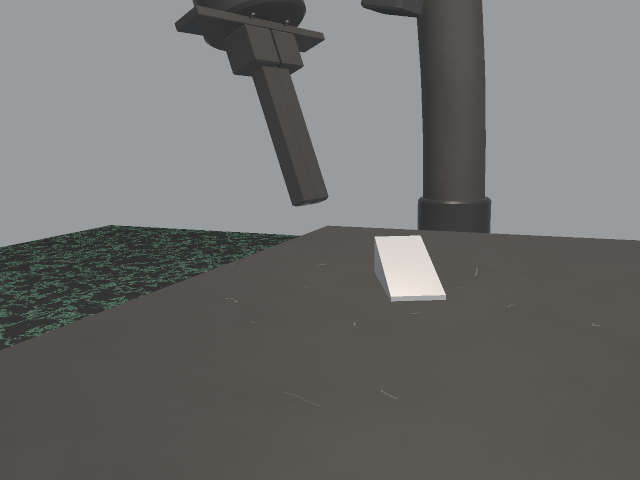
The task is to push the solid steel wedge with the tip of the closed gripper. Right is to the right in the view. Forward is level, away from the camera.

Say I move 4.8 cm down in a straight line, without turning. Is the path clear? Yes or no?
Yes
